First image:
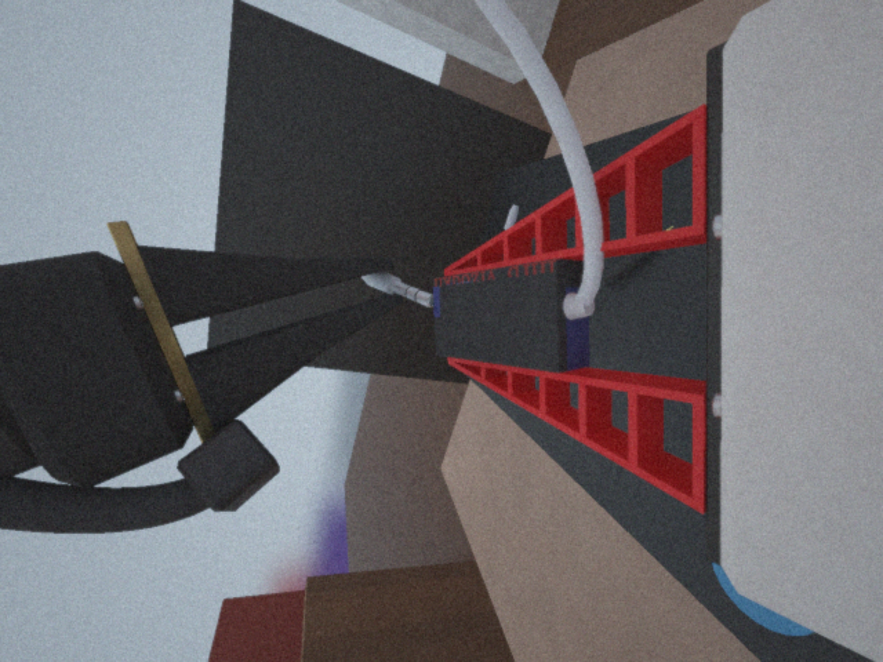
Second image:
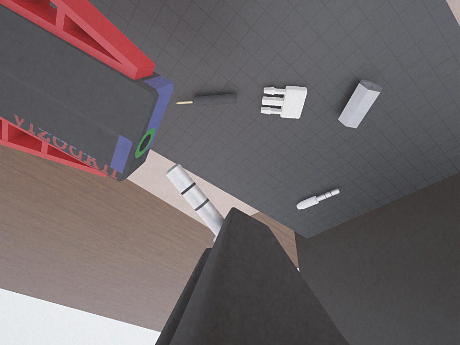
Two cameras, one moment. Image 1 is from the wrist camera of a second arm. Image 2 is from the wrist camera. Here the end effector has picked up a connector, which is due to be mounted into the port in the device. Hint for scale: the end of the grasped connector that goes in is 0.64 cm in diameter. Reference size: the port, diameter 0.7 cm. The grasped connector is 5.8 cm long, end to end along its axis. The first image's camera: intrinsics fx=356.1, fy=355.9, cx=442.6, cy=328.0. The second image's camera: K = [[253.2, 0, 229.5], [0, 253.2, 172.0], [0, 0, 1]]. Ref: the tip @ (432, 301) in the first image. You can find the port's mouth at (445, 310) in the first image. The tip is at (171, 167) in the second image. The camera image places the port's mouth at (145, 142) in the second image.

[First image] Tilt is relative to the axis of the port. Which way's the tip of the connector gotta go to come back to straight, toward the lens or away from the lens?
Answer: Toward
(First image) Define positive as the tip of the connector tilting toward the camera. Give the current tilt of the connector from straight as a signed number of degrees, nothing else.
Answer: -11
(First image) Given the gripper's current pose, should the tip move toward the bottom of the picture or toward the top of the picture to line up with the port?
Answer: Down
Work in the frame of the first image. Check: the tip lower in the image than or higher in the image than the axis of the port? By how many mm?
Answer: 4 mm higher
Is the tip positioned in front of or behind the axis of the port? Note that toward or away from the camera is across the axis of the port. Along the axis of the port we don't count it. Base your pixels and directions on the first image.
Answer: Behind
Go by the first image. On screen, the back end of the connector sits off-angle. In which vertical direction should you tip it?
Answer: Down
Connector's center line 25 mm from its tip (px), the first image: (400, 288)
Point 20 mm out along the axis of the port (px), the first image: (422, 310)
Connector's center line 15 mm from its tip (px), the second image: (198, 200)
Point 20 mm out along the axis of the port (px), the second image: (196, 171)
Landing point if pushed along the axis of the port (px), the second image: (142, 151)
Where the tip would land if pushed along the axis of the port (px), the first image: (446, 300)
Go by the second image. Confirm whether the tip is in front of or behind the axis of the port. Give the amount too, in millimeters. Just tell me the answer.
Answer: 3 mm behind
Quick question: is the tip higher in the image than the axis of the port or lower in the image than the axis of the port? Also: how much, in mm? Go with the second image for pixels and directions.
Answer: 3 mm lower
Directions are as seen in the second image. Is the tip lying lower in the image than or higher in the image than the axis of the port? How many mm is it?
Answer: 3 mm lower
